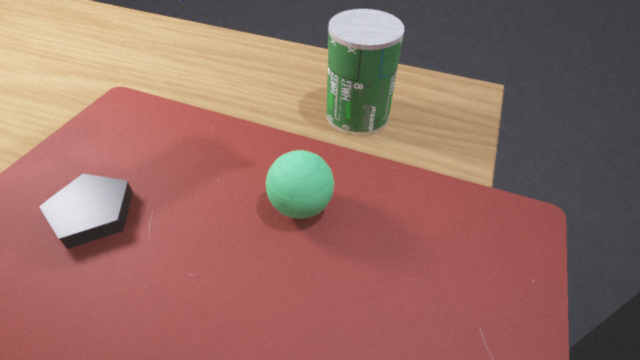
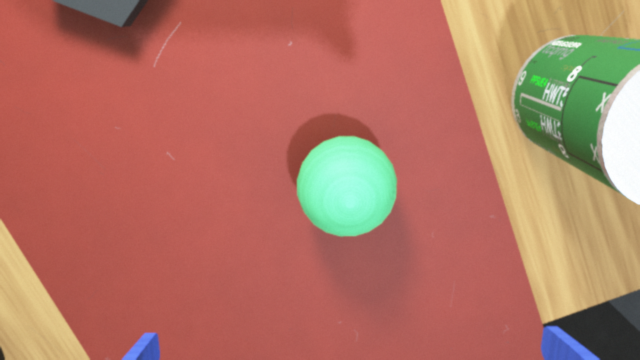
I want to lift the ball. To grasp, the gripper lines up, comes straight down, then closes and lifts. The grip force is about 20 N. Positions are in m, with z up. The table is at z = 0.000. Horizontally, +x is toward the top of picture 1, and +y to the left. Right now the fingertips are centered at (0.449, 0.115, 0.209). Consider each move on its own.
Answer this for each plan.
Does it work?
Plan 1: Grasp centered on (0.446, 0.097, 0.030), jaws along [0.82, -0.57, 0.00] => Yes
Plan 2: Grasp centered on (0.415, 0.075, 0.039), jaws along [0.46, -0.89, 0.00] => No
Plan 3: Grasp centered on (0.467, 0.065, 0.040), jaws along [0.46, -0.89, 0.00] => No
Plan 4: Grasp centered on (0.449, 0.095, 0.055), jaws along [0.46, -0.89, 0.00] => No
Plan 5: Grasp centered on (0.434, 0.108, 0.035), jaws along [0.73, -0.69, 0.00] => Yes
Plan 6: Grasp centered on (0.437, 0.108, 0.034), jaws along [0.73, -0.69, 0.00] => Yes
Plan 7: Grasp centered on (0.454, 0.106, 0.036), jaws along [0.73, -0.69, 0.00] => Yes
